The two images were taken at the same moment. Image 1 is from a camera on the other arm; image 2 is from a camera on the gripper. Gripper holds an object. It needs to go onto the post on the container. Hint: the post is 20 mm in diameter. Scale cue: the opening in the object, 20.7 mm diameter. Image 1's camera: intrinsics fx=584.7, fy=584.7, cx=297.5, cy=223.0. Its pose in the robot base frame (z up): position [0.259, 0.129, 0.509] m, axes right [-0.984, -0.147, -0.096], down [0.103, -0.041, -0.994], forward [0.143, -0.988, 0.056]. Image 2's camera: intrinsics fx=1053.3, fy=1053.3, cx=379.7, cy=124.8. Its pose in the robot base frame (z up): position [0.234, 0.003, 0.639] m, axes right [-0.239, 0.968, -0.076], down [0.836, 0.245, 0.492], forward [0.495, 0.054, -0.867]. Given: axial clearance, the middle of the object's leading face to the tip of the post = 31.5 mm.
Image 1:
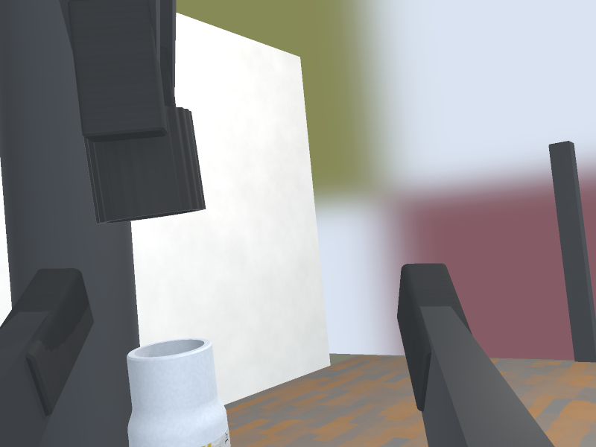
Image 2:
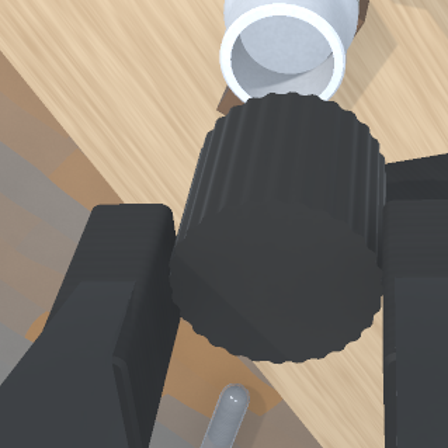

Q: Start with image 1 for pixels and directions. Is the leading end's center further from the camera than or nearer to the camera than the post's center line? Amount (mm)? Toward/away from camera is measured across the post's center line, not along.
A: Nearer, 3.9 mm
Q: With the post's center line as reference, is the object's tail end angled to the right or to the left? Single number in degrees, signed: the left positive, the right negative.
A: 2
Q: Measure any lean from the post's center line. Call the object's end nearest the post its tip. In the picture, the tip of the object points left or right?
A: right
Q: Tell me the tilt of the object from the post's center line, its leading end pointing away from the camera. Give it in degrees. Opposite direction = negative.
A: -1
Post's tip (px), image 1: [169, 347]
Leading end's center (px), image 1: [152, 216]
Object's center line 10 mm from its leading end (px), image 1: [145, 173]
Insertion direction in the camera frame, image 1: [0.11, 0.99, 0.02]
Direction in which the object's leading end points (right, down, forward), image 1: [0.15, 0.99, 0.01]
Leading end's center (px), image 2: [292, 171]
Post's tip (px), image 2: [282, 62]
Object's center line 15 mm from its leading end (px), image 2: [282, 243]
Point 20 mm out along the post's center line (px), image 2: [271, 127]
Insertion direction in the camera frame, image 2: [0.00, -0.51, 0.86]
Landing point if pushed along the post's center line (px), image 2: [307, 63]
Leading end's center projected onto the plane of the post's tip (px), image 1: [167, 351]
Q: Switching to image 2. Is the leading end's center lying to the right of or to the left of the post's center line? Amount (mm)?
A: Right, 3.9 mm
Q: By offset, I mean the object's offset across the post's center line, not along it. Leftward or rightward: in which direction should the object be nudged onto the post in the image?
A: Leftward
